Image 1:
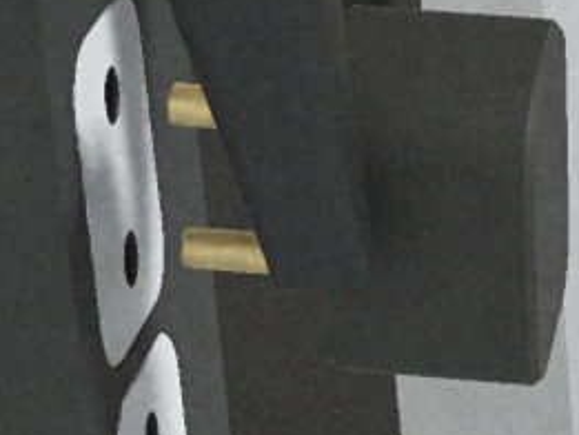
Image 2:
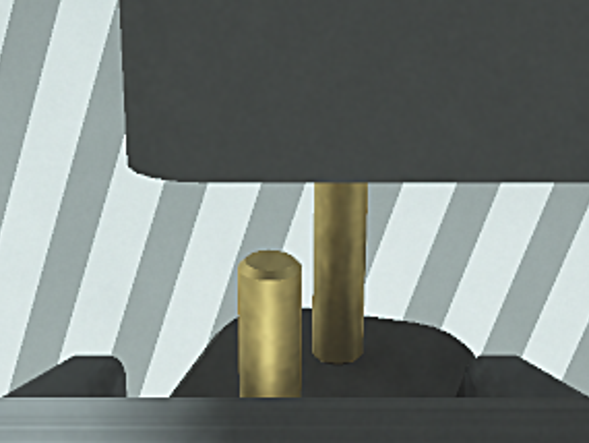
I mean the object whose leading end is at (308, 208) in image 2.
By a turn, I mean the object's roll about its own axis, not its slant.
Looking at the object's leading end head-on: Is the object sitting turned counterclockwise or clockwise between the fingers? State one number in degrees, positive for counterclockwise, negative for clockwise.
-16.5
